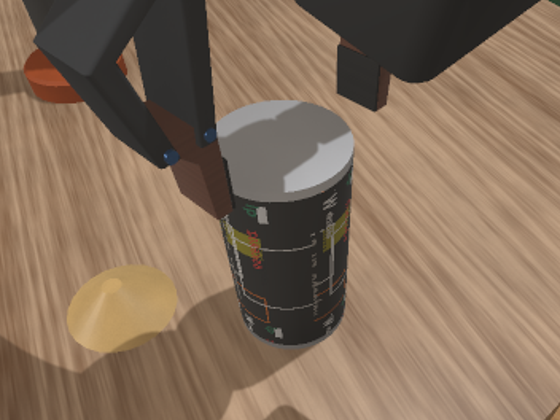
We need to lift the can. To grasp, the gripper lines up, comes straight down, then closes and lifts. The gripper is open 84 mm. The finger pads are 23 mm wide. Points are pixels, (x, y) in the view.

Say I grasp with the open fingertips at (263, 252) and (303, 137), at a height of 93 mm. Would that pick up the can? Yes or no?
Yes
